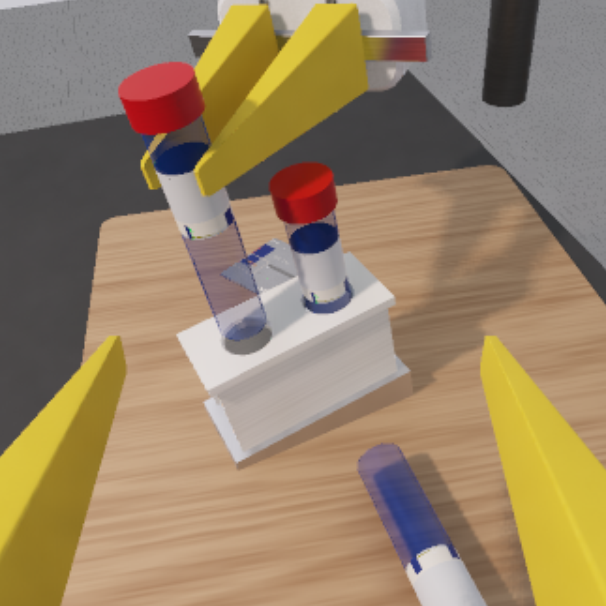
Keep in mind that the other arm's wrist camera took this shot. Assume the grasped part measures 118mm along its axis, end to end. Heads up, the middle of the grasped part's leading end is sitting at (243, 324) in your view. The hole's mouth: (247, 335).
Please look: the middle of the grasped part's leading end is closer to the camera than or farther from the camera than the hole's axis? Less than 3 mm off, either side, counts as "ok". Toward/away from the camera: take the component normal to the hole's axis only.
ok
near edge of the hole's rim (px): (253, 351)
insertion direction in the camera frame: [0.18, 0.68, 0.71]
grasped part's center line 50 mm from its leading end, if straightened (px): (212, 238)
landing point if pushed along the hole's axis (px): (247, 335)
